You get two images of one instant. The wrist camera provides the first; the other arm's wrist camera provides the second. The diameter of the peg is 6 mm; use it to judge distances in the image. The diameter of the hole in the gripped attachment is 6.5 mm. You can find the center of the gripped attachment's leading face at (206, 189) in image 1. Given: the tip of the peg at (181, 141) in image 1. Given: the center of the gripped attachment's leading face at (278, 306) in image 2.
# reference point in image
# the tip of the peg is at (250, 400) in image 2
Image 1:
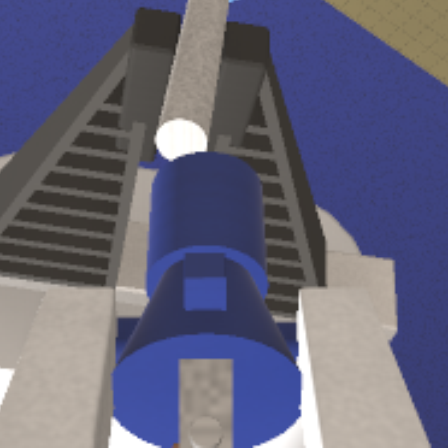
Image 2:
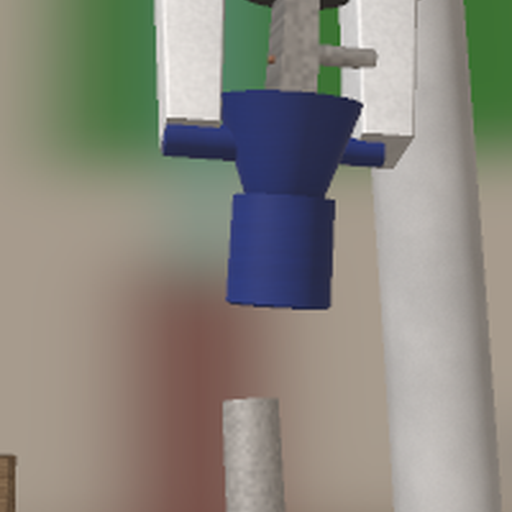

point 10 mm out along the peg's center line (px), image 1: (170, 197)
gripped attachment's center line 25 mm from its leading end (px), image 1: (206, 422)
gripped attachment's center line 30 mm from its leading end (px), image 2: (292, 40)
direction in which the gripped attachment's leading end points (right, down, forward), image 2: [-0.06, 0.97, -0.24]
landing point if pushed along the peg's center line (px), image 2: (283, 398)
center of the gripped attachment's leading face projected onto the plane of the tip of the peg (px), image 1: (214, 135)
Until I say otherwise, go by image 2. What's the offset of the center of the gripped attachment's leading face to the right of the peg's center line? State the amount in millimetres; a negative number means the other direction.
+4
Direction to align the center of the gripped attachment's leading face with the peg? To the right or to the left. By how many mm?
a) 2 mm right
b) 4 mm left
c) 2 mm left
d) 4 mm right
b
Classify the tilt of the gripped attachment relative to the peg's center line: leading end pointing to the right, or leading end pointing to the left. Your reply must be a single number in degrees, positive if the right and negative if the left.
-7
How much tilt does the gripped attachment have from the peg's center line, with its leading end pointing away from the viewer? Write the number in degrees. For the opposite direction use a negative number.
+10
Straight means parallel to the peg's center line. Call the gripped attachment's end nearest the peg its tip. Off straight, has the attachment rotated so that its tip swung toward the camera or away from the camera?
Away from the camera
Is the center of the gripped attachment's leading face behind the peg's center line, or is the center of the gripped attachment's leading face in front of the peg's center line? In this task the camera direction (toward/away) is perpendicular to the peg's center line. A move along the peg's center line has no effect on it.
behind
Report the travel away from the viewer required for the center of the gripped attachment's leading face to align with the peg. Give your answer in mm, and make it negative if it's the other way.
-2
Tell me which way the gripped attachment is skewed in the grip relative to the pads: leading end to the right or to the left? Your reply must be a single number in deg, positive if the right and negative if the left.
0
